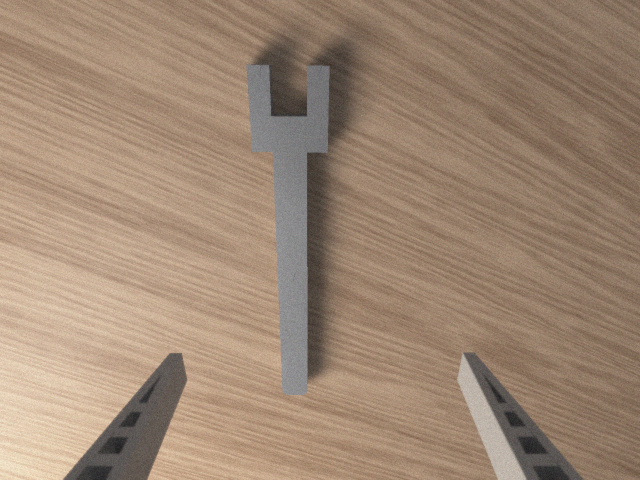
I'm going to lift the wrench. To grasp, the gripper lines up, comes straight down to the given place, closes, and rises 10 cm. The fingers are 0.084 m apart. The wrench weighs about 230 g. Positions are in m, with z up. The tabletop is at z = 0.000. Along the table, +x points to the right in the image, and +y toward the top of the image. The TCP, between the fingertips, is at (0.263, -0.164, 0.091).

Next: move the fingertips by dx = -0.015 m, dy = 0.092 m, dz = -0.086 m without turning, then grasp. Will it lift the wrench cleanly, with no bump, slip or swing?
No.

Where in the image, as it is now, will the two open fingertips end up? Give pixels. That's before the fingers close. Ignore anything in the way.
(182, 38) and (389, 37)

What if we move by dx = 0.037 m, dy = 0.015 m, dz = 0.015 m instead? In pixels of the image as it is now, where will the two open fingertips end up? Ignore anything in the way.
(301, 365) and (633, 365)

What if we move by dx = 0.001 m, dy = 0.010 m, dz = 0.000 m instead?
(181, 341) and (468, 341)
